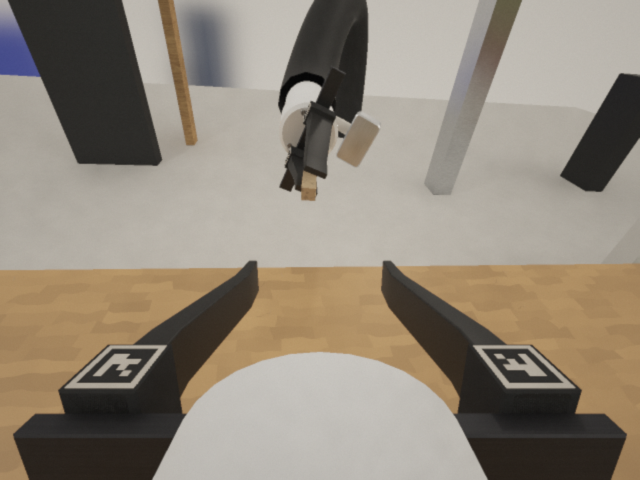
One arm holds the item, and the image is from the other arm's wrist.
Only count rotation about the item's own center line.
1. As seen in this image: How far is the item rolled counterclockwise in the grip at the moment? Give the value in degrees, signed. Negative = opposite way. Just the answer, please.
21
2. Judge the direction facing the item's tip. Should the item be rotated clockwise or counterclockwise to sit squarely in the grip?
clockwise
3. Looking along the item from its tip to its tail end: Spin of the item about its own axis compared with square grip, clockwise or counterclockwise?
counterclockwise
